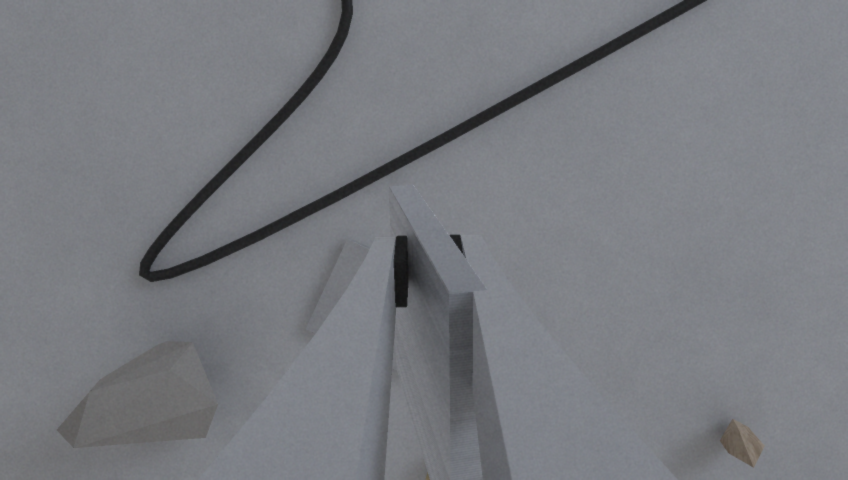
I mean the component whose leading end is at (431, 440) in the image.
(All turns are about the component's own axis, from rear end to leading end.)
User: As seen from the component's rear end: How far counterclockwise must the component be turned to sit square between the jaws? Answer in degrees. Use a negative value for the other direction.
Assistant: -11
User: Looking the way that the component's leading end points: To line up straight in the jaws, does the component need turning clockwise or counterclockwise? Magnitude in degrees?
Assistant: clockwise, 11 degrees
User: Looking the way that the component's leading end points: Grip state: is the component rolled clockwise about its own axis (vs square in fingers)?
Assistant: no
